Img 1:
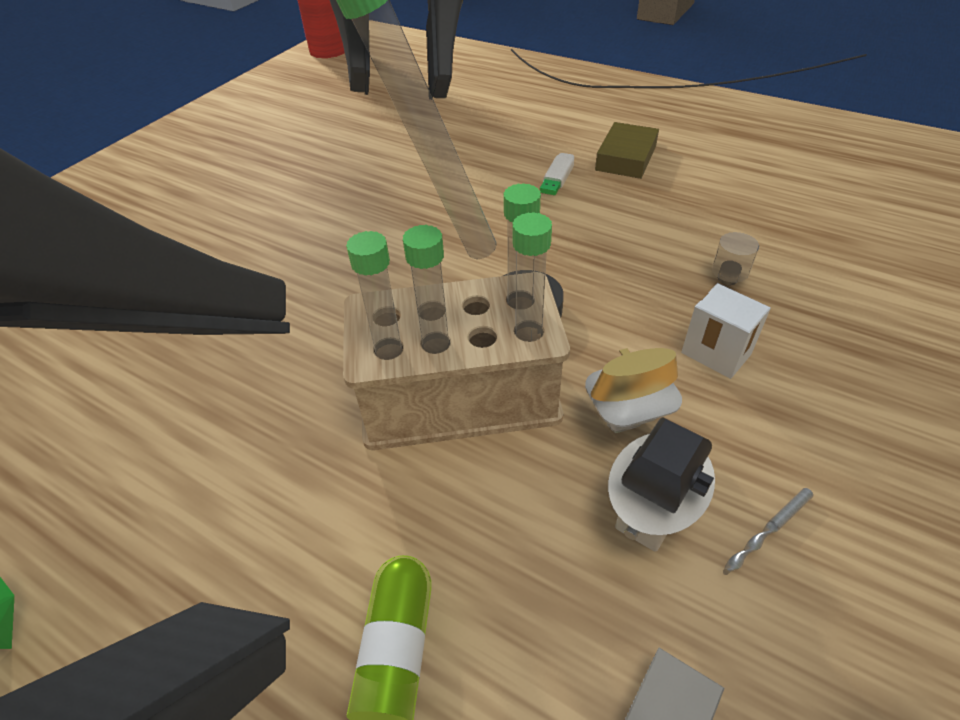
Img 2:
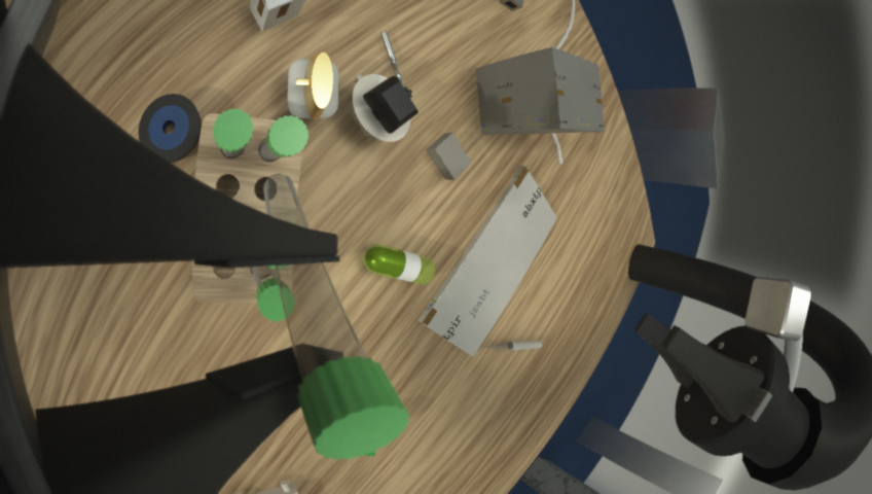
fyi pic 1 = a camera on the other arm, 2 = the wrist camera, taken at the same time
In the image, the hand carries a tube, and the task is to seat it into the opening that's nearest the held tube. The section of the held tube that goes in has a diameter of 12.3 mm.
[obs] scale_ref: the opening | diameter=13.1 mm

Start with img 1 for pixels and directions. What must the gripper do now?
Tilt the tube's rear end 18° to the right, pivoting on its leading end. Shift the tube 2 mm to the left. Then guide it straight in.
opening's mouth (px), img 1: [482, 336]
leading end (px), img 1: [482, 249]
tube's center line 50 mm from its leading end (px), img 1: [432, 141]
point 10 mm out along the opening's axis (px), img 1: [481, 320]
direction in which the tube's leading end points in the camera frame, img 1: [0.35, 0.62, 0.70]
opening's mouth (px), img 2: [266, 188]
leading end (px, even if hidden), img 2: [278, 187]
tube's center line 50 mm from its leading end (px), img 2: [294, 250]
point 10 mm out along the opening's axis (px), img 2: [268, 189]
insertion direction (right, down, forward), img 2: [-0.57, -0.19, 0.80]
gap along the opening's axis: 49 mm
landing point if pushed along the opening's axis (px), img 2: [266, 185]
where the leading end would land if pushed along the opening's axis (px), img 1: [486, 335]
